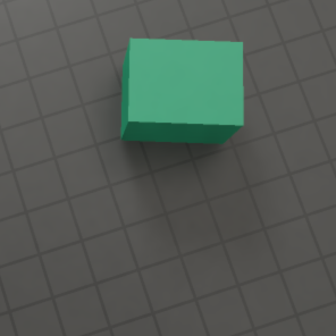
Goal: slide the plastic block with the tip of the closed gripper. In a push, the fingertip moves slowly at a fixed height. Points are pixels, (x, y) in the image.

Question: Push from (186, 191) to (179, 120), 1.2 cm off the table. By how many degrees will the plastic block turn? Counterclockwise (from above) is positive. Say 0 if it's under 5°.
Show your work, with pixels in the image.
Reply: In the image, it goes mostly up.
The center of mass is at (178, 93).
The push's line passes through the center of mass.
Pushing up, through the center of mass, slides it with almost no turn.
Answer: 0
